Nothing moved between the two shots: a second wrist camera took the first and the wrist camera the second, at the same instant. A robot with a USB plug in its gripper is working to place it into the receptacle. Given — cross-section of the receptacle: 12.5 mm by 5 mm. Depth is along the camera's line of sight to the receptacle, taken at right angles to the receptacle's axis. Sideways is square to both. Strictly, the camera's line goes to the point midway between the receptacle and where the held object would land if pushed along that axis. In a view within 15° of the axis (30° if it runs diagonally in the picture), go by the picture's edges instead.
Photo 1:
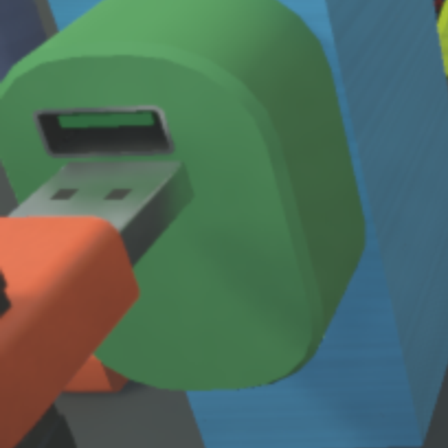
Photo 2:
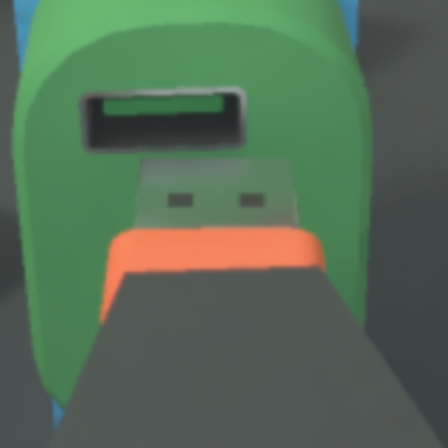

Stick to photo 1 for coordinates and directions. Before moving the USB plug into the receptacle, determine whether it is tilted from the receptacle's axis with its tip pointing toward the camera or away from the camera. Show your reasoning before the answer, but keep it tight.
If it were straight, the USB plug would be seen about 45° from end-on
It's seen about 47° from end-on
Its tail end leans 47 - 45 = 2° away from the camera, so its tip points toward the camera
Final answer: toward
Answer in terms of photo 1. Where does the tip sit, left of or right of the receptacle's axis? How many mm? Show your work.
Tip at (133, 178), receptacle at (104, 132)
Gap along the axis ≈ 3.7 mm
Pushed straight in, it lands at (152, 157)
Its miss has a component of 52.8 px right
Scale that way ≈ 10.24 px/mm
Offset = 52.8 / 10.24 = 5.2 mm
Final answer: right, 5.2 mm
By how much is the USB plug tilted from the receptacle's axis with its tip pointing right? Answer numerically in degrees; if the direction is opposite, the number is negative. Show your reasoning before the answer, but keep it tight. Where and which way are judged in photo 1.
Tip at (133, 178)
10 mm back along its center line: (69, 243)
If it were straight, that would be at (74, 243)
The difference has a component of 3.9 px left
At about 11.62 px/mm, that's 3.9 / 11.62 = 0.3 mm
Its tail end leans asin(0.3 / 10) = 2° that way, so its tip points right
Final answer: 2
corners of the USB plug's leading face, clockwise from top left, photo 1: (69, 160), (185, 159), (196, 196), (82, 196)
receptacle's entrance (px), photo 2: (163, 120)
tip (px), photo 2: (216, 179)
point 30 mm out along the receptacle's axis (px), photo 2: (167, 402)
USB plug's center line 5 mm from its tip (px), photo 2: (216, 219)
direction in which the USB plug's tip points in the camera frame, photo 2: [0.04, -0.41, 0.91]
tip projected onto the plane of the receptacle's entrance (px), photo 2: (214, 153)
